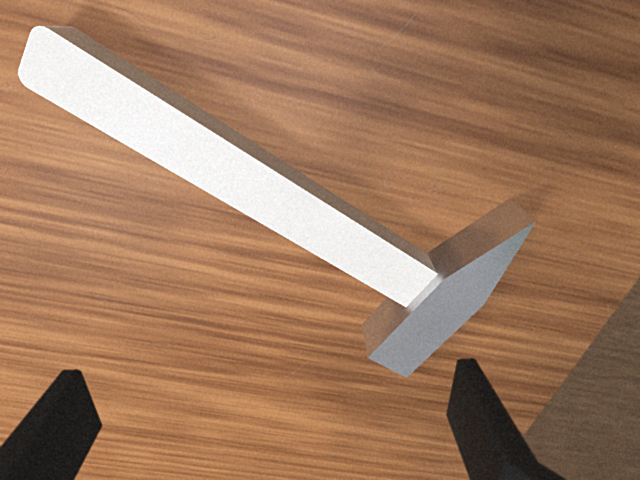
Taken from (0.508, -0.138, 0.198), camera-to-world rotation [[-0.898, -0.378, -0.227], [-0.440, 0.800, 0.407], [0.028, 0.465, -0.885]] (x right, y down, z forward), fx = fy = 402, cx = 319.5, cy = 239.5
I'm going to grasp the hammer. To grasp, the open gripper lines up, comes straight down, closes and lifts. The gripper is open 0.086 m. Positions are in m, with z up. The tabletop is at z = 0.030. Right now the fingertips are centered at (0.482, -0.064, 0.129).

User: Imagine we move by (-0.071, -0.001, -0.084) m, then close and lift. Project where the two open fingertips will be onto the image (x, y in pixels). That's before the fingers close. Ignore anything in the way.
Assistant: (335, 293) and (519, 289)

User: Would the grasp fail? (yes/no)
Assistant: no

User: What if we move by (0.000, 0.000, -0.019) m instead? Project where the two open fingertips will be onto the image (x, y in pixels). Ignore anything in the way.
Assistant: (124, 343) and (431, 335)

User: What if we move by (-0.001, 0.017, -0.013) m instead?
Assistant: (105, 400) and (406, 391)
